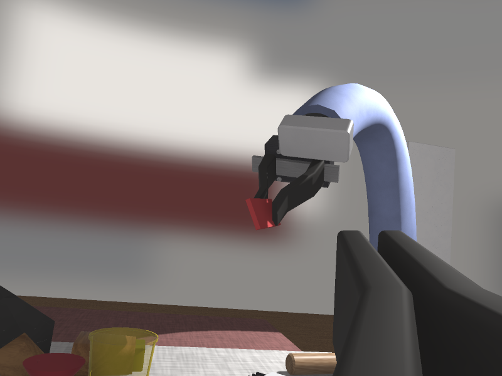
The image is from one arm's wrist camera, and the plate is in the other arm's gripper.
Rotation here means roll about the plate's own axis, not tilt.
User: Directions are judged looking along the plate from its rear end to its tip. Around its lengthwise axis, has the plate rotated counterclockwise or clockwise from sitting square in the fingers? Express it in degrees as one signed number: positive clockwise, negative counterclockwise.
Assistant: +29
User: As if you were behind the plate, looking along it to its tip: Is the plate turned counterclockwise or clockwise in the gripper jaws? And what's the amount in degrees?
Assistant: clockwise, 29°
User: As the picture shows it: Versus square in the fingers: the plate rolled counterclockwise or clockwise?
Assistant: counterclockwise
